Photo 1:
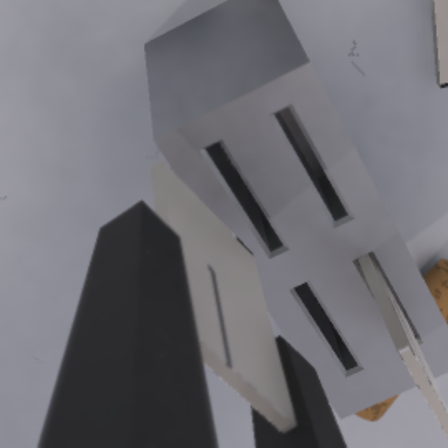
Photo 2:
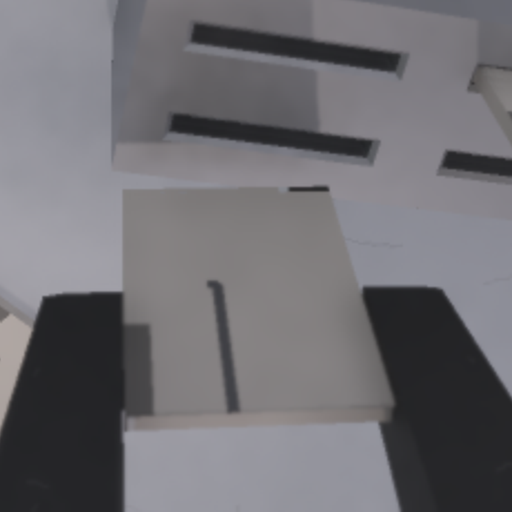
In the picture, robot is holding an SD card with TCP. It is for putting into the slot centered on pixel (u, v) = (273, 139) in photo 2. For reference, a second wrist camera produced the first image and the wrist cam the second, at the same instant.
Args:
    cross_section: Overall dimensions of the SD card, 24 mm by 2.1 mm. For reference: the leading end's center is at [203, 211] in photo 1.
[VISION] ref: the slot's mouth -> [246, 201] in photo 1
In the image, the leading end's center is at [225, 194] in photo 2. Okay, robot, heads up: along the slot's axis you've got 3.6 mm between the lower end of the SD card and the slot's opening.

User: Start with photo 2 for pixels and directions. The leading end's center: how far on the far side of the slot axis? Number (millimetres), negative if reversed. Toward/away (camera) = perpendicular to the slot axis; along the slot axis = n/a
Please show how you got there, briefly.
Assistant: Photo 2: leading end at [225, 194], slot at [273, 139]
Photo 1: leading end at [203, 211], slot at [246, 201]
Let g be the gap along the axis, d the offset away from photo 2's camera, and s the offset to the right in photo 2
s ≈ -6.7 mm
In photo 2 it looks 4.8 mm out along the axis: 0.58 g + 0.81 d + 0.04 s = 4.8
In photo 1 it looks -6.9 mm across the axis (right is positive): -0.81 d + 0.59 s = -6.9
Solving: g = 3.7 mm, d = 3.6 mm
Answer: 3.6

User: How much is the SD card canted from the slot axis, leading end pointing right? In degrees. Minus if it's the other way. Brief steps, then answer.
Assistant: Leading end at [225, 194]
30 mm back along its center line: [258, 401]
If it were straight, that would be at [257, 401]
The difference has a component of 0.9 px right
At about 11.12 px/mm, that's 0.9 / 11.12 = 0.1 mm
Its back end leans asin(0.1 / 30) = 0° that way
Answer: 0

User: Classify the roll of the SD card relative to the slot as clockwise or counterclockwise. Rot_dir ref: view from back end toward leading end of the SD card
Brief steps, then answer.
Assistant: Across its leading end, its midline runs from [121, 195] to [327, 192]
Matched to the slot, that would run from [123, 181] to [324, 206]
So it's rolled about 9° counterclockwise
Answer: counterclockwise
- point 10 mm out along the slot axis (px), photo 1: [257, 243]
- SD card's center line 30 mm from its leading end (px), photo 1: [232, 367]
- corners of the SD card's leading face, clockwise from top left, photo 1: [150, 166], [161, 159], [252, 252], [242, 259]
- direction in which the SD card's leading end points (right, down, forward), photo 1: [-0.10, -0.43, 0.90]
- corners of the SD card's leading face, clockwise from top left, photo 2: [122, 188], [327, 185], [326, 199], [121, 203]
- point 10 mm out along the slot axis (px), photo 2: [285, 192]
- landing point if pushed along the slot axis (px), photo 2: [222, 175]
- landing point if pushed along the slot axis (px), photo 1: [200, 197]
